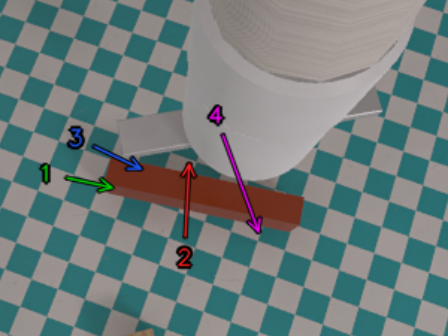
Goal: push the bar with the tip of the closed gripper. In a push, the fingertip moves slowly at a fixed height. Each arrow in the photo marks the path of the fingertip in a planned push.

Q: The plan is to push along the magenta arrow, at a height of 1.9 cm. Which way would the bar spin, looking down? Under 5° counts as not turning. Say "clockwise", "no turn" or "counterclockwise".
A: clockwise
